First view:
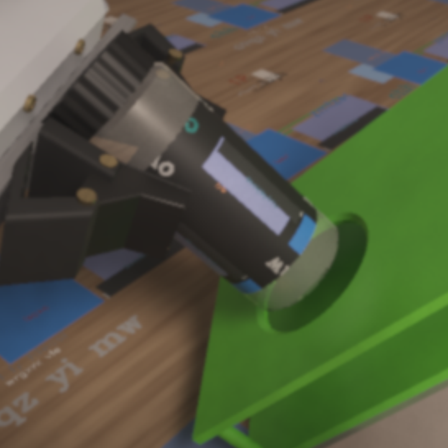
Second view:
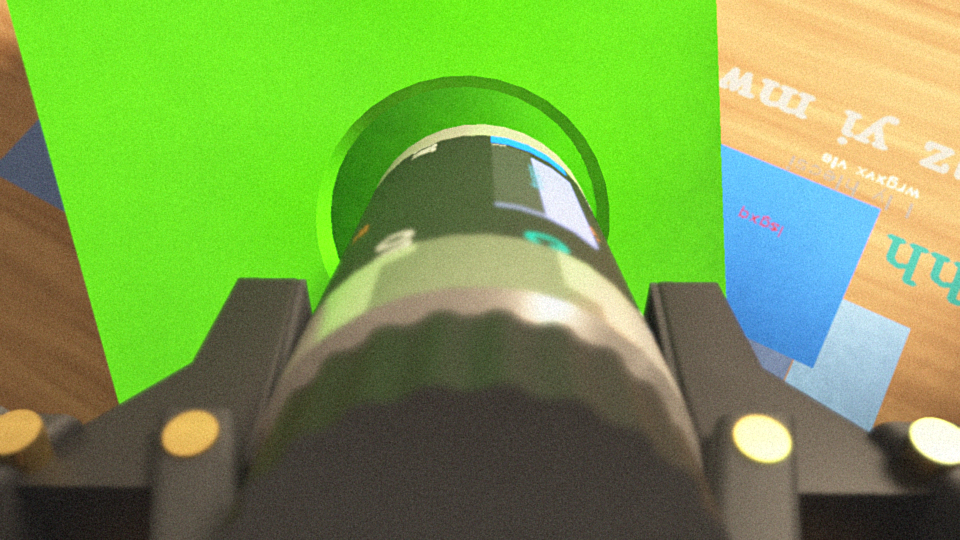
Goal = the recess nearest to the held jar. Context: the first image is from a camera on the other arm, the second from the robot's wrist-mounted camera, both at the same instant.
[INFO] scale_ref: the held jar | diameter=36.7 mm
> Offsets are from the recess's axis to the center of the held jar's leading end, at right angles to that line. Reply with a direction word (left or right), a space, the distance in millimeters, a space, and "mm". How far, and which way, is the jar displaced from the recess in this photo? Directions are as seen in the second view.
right 2 mm
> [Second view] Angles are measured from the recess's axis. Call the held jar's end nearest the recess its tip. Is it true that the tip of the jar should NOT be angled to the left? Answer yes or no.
no
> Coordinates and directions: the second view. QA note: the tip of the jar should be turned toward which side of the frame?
Left
